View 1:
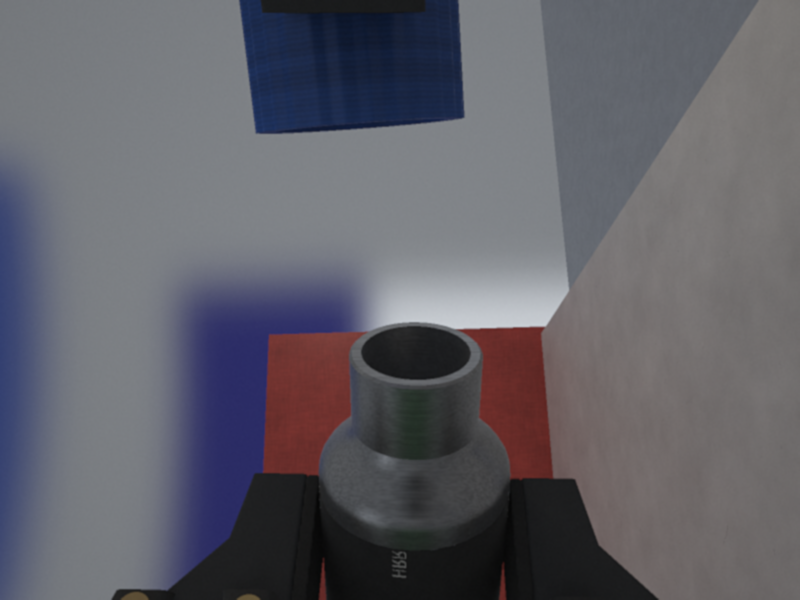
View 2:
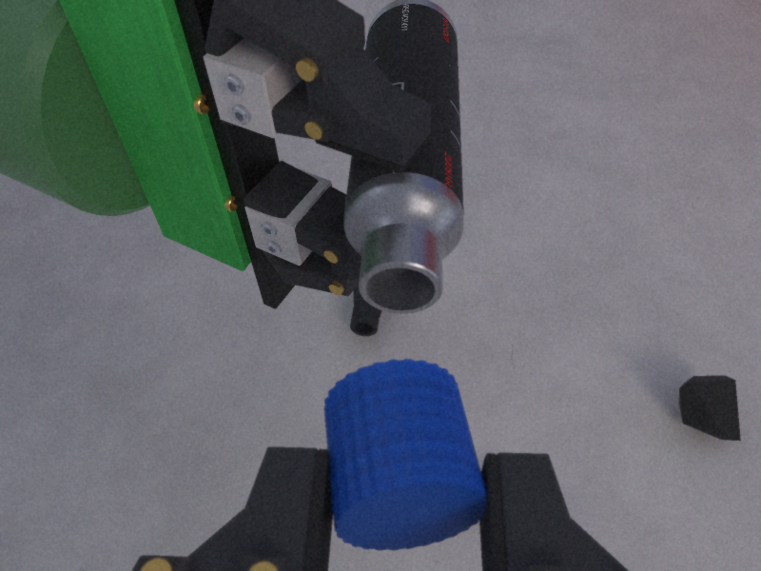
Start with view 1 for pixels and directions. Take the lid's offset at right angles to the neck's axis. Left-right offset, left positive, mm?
7.0 mm

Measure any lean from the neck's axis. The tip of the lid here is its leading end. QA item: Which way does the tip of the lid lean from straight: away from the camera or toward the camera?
The tip leans 11.4° toward the camera.

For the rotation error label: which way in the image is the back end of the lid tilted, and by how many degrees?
Left, 4.3°
